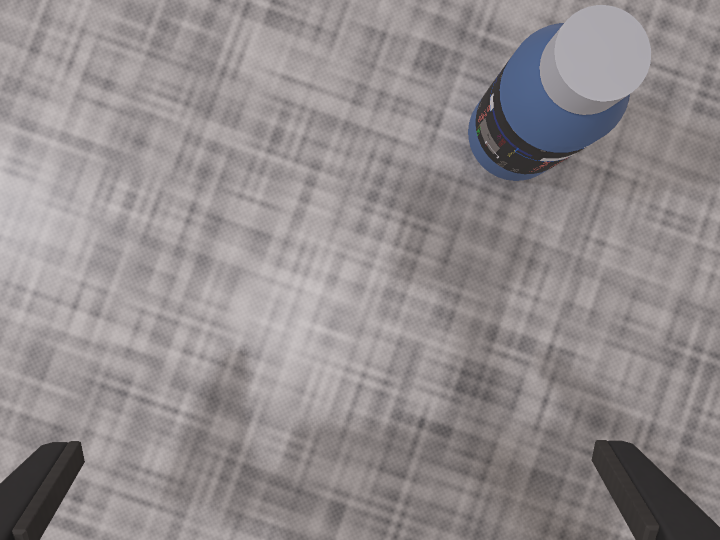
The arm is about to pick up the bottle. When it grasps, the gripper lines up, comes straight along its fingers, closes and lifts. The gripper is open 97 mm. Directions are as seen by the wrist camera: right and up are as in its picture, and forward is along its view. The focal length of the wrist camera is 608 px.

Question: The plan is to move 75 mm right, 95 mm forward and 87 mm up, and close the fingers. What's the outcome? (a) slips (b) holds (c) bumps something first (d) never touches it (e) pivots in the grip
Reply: b
